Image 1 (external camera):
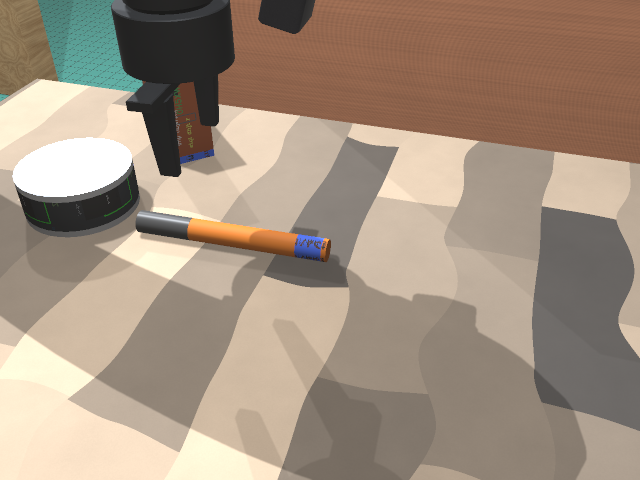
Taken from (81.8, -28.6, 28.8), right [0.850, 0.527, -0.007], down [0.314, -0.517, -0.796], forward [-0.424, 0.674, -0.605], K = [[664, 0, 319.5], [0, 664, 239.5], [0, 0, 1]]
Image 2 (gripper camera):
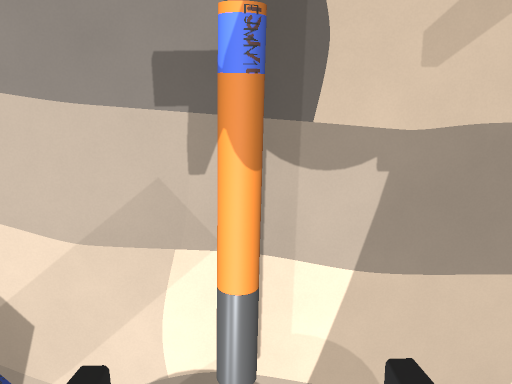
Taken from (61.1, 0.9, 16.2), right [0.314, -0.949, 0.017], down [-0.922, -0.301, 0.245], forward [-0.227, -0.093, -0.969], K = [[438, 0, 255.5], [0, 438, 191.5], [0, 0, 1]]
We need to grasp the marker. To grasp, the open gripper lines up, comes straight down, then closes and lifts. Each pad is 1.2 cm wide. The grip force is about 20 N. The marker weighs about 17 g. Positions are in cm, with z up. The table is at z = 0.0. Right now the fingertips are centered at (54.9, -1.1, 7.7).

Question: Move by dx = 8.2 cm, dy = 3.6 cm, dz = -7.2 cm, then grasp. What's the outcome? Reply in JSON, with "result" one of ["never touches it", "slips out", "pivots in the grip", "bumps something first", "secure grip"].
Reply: {"result": "secure grip"}

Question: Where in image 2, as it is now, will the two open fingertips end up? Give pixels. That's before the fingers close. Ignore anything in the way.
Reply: (130, 9) and (314, 7)

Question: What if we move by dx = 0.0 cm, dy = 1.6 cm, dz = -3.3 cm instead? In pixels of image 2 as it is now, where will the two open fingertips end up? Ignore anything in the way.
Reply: (90, 295) and (299, 291)
